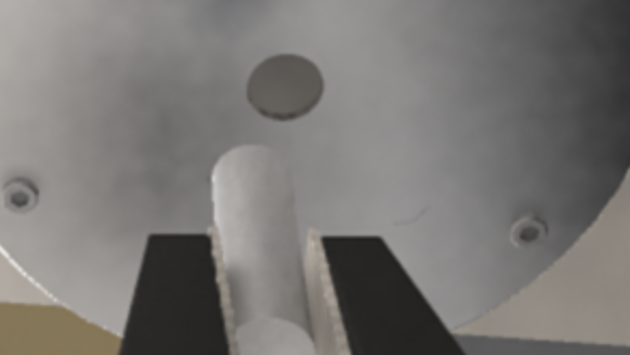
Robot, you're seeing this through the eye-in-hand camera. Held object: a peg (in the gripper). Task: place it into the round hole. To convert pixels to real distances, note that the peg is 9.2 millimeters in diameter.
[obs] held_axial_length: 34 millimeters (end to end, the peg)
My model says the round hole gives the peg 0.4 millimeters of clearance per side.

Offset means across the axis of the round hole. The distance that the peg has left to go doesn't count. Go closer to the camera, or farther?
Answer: Farther.

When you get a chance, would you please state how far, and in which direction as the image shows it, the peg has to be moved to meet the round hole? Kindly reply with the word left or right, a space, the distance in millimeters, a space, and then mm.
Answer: right 6.2 mm

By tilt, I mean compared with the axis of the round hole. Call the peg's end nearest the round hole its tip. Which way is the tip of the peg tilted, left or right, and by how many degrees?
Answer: Right, 2.1 degrees

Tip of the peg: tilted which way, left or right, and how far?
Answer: 2.1° to the right
